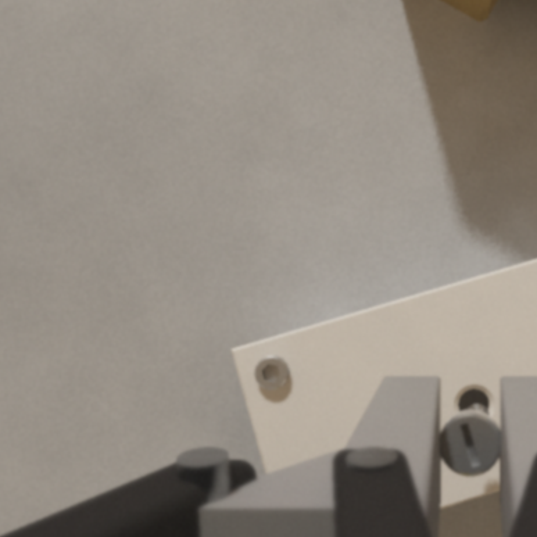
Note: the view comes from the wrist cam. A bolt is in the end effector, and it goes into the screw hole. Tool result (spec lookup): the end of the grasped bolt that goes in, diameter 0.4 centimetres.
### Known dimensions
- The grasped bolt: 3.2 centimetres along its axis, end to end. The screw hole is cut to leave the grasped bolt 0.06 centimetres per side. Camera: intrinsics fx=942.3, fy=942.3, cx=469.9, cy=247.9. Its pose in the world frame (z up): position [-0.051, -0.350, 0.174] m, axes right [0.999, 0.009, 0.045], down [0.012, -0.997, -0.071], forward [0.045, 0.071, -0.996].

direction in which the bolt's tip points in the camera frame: [0.03, 0.07, 1.00]
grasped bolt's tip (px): (477, 416)
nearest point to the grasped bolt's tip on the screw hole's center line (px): (477, 410)

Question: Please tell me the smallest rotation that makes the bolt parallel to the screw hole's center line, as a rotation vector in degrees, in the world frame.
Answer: [0, 5, 0]
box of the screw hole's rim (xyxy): [458, 389, 490, 421]

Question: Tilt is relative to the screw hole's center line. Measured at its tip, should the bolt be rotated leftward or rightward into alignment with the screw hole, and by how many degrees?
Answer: Leftward, 5°

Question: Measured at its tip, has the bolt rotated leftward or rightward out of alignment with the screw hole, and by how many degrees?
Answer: Rightward, 5°

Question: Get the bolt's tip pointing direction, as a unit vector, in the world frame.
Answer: [0.08, 0.00, -1.00]
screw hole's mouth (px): (474, 405)

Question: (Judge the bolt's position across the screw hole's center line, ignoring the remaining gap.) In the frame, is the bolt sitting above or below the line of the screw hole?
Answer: Below

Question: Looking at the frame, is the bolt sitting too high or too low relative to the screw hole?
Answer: Too low
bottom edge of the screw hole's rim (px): (474, 421)
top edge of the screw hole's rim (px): (474, 389)

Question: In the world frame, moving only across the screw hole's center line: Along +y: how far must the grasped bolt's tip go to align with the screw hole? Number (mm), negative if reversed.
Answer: 0.9
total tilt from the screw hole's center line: 5°
